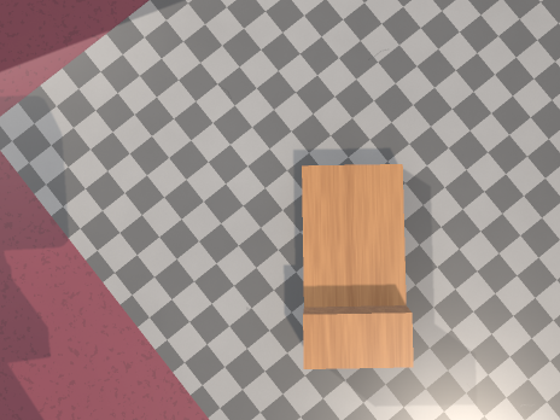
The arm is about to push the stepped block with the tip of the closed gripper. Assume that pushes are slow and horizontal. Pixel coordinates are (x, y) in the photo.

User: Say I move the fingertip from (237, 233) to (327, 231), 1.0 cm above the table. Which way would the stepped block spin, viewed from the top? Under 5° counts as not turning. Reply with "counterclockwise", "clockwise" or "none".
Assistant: clockwise
